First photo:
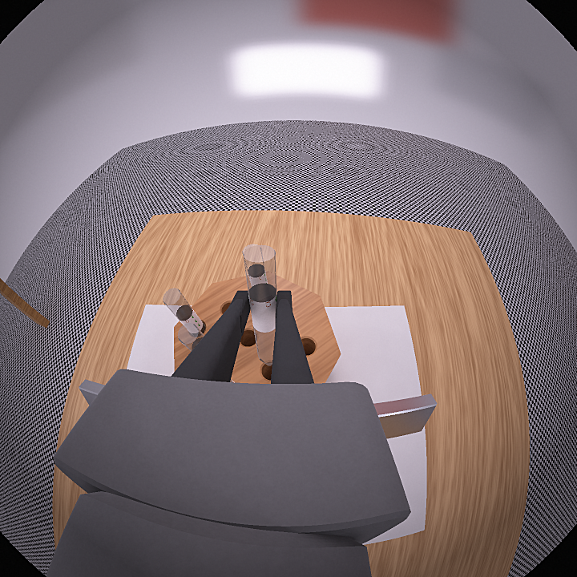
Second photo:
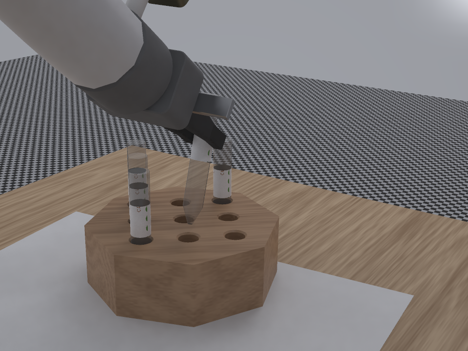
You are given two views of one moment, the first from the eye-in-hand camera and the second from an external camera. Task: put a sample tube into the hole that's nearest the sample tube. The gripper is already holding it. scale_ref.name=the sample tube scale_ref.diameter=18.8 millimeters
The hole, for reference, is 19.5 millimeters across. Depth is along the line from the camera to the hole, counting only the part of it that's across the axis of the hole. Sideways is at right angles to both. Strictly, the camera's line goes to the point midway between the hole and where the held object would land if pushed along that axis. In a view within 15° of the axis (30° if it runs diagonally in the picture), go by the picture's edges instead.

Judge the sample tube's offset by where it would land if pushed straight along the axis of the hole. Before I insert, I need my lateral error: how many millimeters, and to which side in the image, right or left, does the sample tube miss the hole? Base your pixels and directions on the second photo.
1.4 mm, right
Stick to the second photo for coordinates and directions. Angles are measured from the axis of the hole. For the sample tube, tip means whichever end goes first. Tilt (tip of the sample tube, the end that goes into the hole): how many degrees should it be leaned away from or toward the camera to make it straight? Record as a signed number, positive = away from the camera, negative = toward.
11°
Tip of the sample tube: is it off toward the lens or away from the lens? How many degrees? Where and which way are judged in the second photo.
Toward the lens, 11°
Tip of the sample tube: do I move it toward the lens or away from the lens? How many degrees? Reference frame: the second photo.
Away from the lens, 11°
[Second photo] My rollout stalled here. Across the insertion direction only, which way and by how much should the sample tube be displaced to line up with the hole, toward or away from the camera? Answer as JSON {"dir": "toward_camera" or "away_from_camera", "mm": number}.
{"dir": "toward_camera", "mm": 3.0}
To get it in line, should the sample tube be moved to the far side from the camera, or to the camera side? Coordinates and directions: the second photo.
To the camera side, 3.0 mm.
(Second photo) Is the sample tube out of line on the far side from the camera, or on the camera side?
On the far side from the camera, 3.0 mm.
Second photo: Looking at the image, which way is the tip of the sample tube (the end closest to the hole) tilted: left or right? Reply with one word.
left
